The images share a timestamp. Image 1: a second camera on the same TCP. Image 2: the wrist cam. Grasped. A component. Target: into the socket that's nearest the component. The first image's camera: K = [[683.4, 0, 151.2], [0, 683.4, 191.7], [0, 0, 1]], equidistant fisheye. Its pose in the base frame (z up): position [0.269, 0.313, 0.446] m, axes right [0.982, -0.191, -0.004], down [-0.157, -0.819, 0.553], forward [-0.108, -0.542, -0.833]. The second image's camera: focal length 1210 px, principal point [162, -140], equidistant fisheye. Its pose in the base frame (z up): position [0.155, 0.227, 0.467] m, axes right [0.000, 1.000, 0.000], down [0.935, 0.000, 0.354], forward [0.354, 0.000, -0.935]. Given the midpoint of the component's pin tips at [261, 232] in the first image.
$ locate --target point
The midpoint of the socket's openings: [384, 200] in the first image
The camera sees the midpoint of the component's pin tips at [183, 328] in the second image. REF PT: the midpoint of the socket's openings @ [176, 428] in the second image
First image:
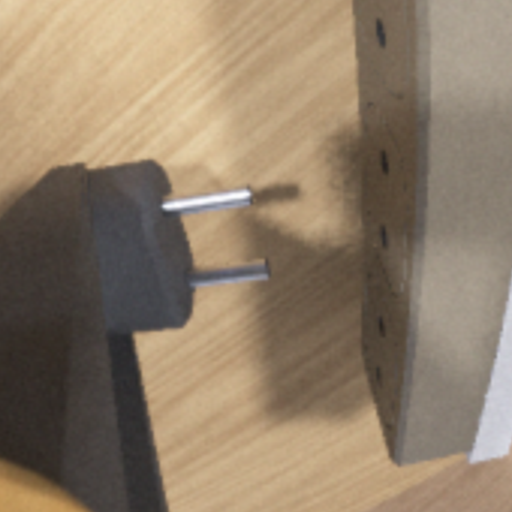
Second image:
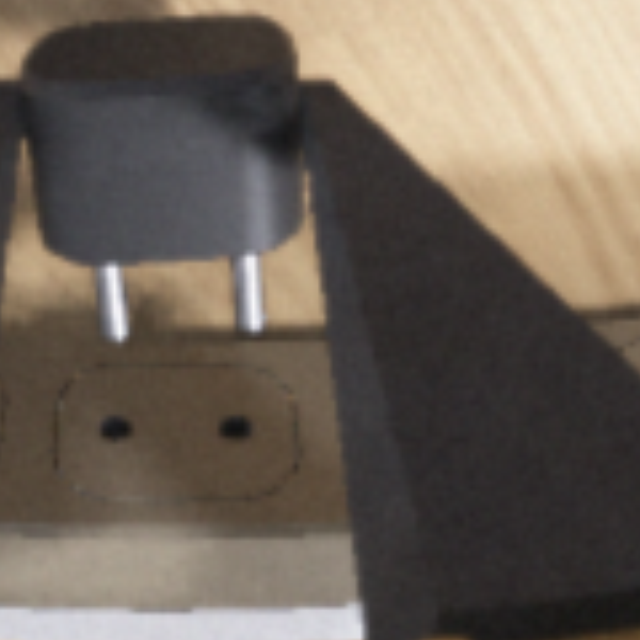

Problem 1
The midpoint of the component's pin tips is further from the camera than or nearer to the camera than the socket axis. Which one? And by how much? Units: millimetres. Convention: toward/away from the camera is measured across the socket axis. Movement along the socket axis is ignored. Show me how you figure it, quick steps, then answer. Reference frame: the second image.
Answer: The second image: leading end at [183, 328], socket at [176, 428]
The first image: leading end at [261, 232], socket at [384, 200]
Let g be the gap along the axis, d the offset away from the second image's camera, and s the offset to the right in the second image
s ≈ 0.9 mm
In the second image it looks 14.6 mm out along the axis: 0.67 g + 0.74 d = 14.6
In the first image it looks 25.1 mm out along the axis: 0.97 g + 0.18 d - 0.14 s = 25.1
Solving: g = 26.9 mm, d = -4.6 mm
Answer: 4.6 mm nearer

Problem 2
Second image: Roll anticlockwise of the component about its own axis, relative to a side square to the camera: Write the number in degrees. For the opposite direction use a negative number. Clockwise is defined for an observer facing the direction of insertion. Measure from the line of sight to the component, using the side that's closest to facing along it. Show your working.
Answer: Across its leading end, its midline runs from [101, 332] to [264, 321]
Square to the camera, that would run from [101, 335] to [264, 319]
So it's rolled about 3° clockwise
Answer: -3

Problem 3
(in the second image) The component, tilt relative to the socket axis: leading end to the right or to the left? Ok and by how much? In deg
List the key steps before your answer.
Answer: Leading end at [183, 328]
30 mm back along its center line: [165, 142]
If it were straight, that would be at [185, 157]
The difference has a component of 20.1 px to the left
At about 7.74 px/mm, that's 20.1 / 7.74 = 2.6 mm
Its back end leans asin(2.6 / 30) = 5° that way, so its leading end points to the right
Answer: 5 deg right

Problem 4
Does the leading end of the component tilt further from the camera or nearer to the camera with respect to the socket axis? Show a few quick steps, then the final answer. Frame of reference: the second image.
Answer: If it were straight, the component would be seen about 47° from end-on
It's seen about 55° from end-on
Its back end leans 55 - 47 = 8° further from the camera, so its leading end points nearer to the camera
Answer: nearer
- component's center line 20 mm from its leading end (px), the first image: [164, 245]
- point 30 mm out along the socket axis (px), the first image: [242, 224]
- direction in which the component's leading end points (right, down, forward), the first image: [0.95, -0.15, -0.26]
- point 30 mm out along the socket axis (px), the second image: [177, 289]
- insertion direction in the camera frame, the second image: [0.00, 0.94, 0.35]
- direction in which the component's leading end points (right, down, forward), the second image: [0.08, 0.97, 0.23]
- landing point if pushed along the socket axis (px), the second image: [181, 450]
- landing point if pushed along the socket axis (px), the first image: [390, 210]

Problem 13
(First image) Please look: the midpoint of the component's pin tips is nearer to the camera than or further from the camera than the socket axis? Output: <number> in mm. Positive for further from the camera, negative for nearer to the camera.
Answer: -4.1

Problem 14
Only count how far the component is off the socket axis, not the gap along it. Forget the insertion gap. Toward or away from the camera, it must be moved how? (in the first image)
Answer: Away from the camera

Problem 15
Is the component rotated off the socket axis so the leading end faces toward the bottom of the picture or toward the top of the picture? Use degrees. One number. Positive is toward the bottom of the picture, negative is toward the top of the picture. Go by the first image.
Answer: 1
